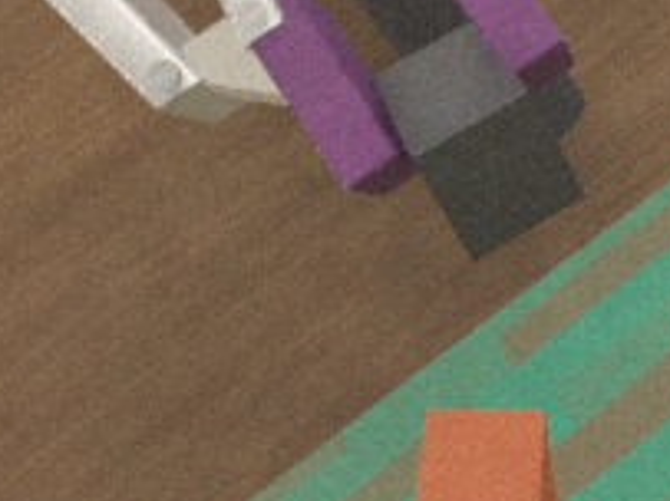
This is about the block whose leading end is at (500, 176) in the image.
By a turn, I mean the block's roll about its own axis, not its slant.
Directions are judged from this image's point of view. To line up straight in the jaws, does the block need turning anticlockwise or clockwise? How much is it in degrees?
Anticlockwise, 6.4°
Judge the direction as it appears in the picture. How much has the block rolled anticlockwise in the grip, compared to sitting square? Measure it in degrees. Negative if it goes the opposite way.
-6.4
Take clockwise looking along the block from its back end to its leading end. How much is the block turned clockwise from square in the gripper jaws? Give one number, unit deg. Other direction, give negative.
-6.4
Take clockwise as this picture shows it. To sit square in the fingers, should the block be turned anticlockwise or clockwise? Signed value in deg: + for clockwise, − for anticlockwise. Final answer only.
-6.4
